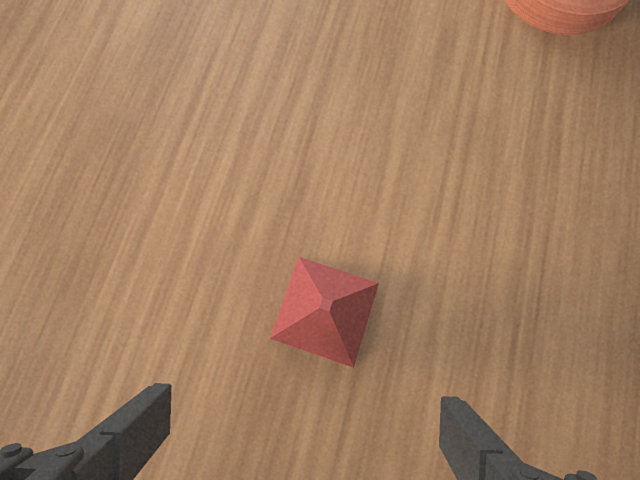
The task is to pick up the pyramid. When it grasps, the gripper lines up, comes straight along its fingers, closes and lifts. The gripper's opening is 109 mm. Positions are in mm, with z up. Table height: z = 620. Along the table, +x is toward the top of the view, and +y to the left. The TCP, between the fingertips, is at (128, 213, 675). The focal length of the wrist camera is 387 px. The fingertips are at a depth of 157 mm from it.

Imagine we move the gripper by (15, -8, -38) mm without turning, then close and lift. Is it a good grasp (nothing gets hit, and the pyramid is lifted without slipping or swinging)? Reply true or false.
false

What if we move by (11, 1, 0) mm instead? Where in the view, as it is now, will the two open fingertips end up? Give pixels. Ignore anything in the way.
(172, 379) and (436, 391)

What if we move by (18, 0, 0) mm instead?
(175, 363) and (436, 374)

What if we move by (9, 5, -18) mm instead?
(177, 380) and (415, 391)

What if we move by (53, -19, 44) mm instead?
(192, 261) and (523, 274)

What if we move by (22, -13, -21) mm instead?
(219, 351) and (449, 361)
